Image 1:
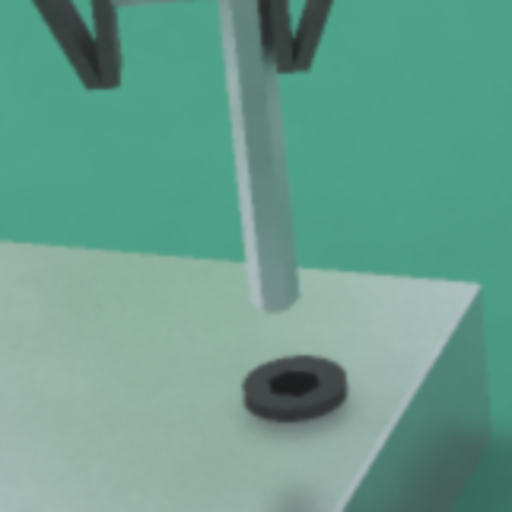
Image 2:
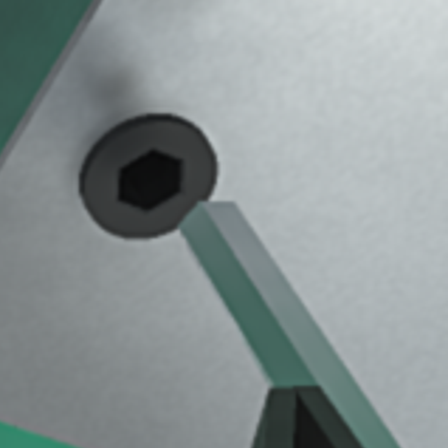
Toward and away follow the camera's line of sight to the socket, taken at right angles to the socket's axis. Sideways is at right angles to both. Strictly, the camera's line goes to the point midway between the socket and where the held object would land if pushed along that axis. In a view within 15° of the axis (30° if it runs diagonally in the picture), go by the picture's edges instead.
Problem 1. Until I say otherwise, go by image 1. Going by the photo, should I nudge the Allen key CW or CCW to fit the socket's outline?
Nudge it 21° CW.
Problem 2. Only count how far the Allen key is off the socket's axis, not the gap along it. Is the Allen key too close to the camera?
Yes.
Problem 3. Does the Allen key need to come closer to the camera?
No.
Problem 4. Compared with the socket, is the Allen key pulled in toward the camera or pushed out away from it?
Pulled in
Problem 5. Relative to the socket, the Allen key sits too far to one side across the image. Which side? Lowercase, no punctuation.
left
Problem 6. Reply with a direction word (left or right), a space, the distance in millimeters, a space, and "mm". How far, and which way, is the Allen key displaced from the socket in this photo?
left 1.1 mm
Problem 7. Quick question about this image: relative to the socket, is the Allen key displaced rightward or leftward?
It's displaced leftward.
